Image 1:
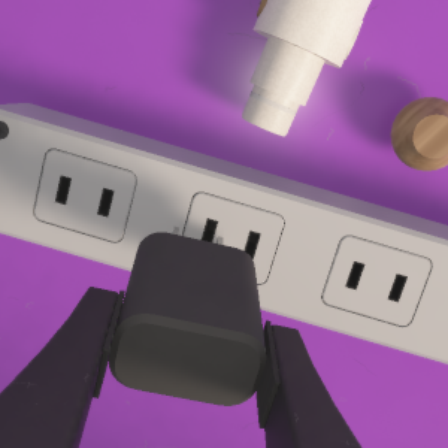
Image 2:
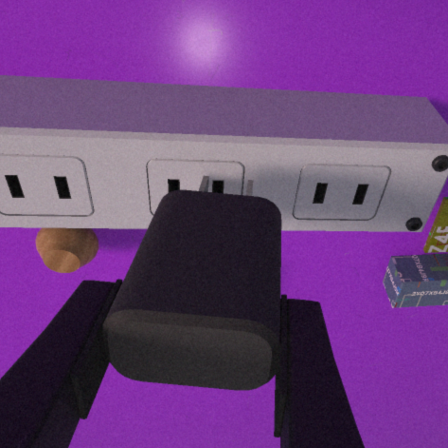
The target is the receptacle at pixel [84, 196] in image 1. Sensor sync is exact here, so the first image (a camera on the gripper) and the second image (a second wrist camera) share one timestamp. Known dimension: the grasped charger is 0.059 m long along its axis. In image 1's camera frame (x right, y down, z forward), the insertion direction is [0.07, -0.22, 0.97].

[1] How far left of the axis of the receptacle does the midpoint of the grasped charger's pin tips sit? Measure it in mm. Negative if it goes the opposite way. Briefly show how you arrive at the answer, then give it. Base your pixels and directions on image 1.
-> Tip at [196, 241], receptacle at [84, 196]
Gap along the axis ≈ 1.5 mm
Pushed straight in, it lands at [196, 239]
Its miss has a component of 111.0 px right
Scale that way ≈ 3.43 px/mm
Offset = 111.0 / 3.43 = 32.4 mm
Answer: -32.4

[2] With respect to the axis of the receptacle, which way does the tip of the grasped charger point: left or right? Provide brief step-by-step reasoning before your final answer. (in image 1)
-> Tip at [196, 241]
50 mm back along its center line: [189, 340]
If it were straight, that would be at [163, 300]
The difference has a component of 23.7 px right
At about 4.75 px/mm, that's 23.7 / 4.75 = 5.0 mm
Its back end leans asin(5.0 / 50) = 6° that way, so its tip points left
Answer: Left

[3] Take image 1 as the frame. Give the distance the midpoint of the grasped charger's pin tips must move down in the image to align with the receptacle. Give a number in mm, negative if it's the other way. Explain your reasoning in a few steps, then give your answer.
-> Tip at [196, 241], receptacle at [84, 196]
Gap along the axis ≈ 1.5 mm
Pushed straight in, it lands at [196, 239]
Its miss has a component of 41.9 px down in the image
Scale that way ≈ 3.4 px/mm
Offset = 41.9 / 3.4 = 12.3 mm
Answer: -12.3

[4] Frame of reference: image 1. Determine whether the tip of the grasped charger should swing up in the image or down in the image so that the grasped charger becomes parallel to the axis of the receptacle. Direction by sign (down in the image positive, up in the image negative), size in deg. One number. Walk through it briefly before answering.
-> Tip at [196, 241]
50 mm back along its center line: [189, 340]
If it were straight, that would be at [163, 300]
The difference has a component of 41.0 px down in the image
At about 4.51 px/mm, that's 41.0 / 4.51 = 9.1 mm
Its back end leans asin(9.1 / 50) = 10° that way, so its tip points up in the image
Answer: +10
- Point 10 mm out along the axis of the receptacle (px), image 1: [73, 202]
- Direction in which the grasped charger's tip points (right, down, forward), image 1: [-0.04, -0.39, 0.92]
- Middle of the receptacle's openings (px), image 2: [340, 193]
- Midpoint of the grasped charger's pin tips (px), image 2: [228, 186]
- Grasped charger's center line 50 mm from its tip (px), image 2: [198, 318]
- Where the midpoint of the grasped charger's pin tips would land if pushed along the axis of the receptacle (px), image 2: [228, 183]

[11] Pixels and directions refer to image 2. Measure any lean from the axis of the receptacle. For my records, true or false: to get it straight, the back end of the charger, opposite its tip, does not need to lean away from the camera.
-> False

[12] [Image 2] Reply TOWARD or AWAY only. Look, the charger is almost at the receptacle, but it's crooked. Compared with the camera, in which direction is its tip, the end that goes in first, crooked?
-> AWAY

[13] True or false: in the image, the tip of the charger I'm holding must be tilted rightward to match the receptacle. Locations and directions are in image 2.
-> False

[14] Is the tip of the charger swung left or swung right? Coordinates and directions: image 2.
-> It's swung right.
